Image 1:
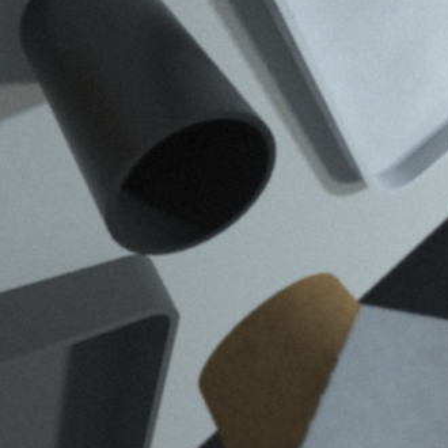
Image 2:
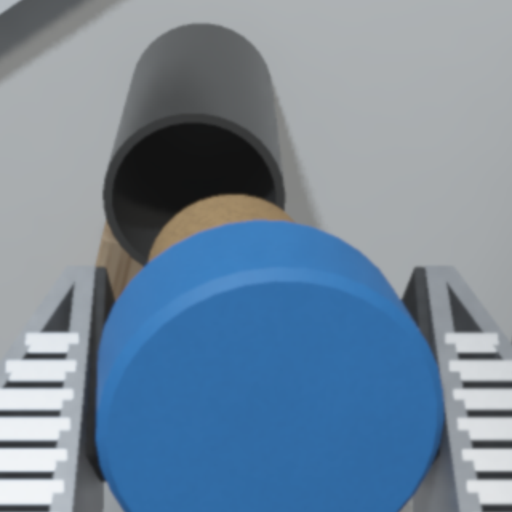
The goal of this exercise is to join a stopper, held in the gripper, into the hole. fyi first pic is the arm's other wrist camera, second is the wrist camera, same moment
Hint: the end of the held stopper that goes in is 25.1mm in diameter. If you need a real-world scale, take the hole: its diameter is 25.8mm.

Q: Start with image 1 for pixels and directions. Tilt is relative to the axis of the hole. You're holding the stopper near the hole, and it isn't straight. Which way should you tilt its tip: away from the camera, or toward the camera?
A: away

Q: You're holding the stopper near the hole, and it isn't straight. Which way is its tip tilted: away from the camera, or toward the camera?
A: toward

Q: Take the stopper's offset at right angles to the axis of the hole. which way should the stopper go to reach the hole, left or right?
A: right

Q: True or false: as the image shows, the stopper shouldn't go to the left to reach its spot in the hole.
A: True

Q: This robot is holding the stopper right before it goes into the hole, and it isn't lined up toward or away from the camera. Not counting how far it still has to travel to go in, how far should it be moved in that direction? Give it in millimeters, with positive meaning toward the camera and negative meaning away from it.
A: +5 mm

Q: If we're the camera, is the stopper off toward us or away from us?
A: away from us

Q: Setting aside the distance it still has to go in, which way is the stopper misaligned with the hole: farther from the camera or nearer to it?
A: Farther
